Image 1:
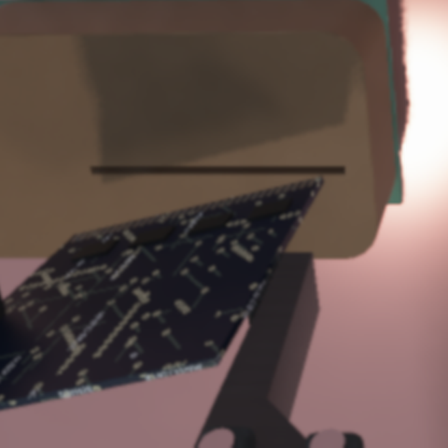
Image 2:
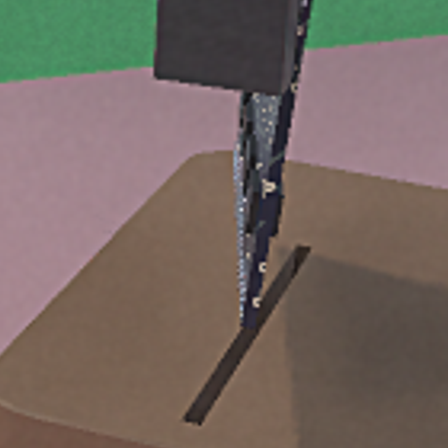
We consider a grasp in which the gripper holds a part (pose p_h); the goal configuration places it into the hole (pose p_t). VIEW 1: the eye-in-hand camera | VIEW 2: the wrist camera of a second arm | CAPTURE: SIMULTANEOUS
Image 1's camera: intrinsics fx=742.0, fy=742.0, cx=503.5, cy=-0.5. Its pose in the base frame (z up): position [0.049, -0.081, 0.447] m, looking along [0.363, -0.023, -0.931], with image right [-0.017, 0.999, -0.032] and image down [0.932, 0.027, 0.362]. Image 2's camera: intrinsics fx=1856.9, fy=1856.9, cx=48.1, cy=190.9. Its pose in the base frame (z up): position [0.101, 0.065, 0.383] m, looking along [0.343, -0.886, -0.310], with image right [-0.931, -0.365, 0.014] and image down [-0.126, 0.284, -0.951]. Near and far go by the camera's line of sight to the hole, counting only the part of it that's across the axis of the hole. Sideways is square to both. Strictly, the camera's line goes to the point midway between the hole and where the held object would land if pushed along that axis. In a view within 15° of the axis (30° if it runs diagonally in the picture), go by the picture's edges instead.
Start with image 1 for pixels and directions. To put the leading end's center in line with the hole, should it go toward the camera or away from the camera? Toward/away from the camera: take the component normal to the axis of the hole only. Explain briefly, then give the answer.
Image 1: leading end at (197, 208), hole at (217, 170)
Image 2: leading end at (242, 233), hole at (254, 323)
Let g be the gap along the axis, d the offset away from image 1's camera, and s the offset to the right in image 1
s ≈ 1.8 mm
In image 1 it looks 9.3 mm out along the axis: 0.6 g + 0.8 d - 0.01 s = 9.3
In image 2 it looks 11.4 mm out along the axis: 0.92 g + 0.3 d - 0.25 s = 11.4
Solving: g = 12.0 mm, d = 2.6 mm
So: Toward
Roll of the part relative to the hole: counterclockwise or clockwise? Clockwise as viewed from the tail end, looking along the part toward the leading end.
Counterclockwise
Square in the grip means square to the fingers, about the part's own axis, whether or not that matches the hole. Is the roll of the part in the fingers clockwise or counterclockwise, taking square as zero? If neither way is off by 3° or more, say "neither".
Counterclockwise
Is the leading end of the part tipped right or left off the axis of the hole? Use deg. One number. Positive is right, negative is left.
2
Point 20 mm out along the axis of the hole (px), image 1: (181, 215)
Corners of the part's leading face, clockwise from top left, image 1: (78, 233), (318, 176), (320, 182), (81, 238)
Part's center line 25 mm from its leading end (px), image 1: (141, 273)
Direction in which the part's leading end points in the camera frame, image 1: [0.05, -0.26, 0.97]
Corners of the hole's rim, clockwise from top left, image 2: (296, 245), (312, 248), (201, 423), (182, 419)
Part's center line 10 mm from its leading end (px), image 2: (254, 160)
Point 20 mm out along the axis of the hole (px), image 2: (273, 180)
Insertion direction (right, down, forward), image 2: [-0.09, 0.94, 0.33]
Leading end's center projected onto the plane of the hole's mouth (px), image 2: (231, 318)
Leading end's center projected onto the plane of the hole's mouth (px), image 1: (217, 181)
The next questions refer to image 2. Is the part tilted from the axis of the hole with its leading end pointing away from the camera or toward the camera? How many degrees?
Toward, 1°
